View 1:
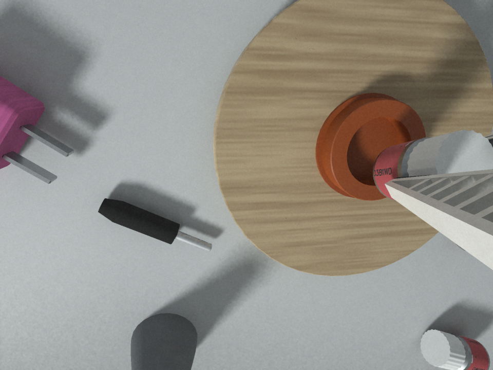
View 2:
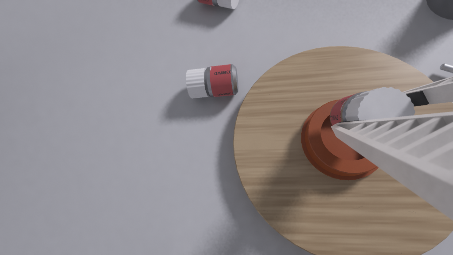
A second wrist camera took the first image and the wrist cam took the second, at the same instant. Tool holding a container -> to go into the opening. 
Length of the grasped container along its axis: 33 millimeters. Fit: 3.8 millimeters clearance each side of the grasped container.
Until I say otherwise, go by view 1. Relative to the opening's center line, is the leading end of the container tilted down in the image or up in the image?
Down
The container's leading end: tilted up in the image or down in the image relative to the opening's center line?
Down
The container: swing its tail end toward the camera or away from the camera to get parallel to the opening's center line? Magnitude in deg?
Away, 8 degrees
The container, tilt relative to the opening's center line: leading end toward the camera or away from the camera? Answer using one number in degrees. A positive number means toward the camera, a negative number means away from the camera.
-8
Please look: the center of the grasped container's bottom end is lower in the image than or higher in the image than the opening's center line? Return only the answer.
Lower
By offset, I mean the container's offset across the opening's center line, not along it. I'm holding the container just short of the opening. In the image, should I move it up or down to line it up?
up
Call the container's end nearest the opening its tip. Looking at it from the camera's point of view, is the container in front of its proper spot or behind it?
behind
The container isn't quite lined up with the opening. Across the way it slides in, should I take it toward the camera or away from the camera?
toward
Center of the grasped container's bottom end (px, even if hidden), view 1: (395, 173)
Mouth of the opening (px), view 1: (379, 152)
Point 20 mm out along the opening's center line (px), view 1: (412, 163)
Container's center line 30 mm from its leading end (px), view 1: (459, 165)
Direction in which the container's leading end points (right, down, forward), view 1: [-0.14, 0.03, 0.99]
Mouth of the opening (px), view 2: (348, 134)
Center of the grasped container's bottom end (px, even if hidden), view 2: (349, 117)
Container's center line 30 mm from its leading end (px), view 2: (381, 114)
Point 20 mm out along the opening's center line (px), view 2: (363, 121)
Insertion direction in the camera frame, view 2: [0.15, 0.32, 0.94]
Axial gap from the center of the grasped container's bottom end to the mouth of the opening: 10 mm
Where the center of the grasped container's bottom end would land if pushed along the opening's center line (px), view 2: (343, 123)
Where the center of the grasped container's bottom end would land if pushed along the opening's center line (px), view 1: (380, 167)
